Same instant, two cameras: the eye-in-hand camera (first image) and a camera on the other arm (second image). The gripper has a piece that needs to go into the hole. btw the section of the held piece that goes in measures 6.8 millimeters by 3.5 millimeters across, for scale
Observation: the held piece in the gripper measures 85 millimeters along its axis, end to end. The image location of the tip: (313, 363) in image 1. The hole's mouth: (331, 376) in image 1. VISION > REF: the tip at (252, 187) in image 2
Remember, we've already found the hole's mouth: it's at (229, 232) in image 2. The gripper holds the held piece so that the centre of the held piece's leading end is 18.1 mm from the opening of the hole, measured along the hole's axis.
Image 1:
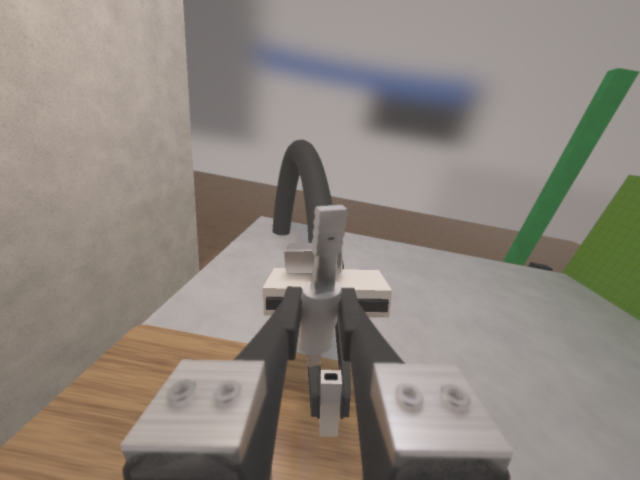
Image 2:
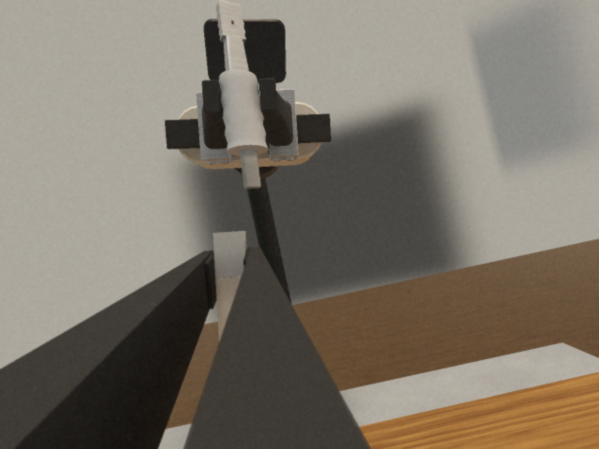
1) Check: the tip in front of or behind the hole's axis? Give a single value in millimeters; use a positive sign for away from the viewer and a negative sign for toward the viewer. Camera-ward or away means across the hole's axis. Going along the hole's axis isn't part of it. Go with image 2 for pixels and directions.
5

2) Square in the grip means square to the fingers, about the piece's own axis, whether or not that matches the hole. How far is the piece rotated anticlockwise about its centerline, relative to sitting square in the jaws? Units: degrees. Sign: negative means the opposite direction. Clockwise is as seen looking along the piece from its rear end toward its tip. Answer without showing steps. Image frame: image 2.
23

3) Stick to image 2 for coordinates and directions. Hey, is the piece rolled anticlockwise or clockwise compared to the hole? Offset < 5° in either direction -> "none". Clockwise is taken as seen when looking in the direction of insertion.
anticlockwise

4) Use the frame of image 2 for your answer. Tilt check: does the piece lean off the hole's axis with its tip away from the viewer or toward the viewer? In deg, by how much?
toward, 6°

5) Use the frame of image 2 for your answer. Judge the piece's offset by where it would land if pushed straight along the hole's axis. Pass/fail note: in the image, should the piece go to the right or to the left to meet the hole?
To the left

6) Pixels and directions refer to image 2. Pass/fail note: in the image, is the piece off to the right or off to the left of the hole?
Off to the right

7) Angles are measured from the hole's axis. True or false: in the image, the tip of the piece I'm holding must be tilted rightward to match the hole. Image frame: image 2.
False

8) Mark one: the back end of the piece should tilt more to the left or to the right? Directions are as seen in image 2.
right

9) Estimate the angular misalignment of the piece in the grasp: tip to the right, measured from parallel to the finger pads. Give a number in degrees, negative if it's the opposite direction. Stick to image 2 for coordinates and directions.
4
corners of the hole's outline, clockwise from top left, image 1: (324, 373), (337, 373), (337, 380), (324, 379)
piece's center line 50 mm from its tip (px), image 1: (322, 288)
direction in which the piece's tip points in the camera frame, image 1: [-0.09, 0.86, 0.50]
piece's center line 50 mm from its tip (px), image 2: (238, 77)
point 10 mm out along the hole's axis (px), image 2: (228, 207)
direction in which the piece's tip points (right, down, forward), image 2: [0.15, 0.98, -0.13]
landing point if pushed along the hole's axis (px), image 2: (255, 230)
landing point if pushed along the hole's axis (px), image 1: (313, 386)
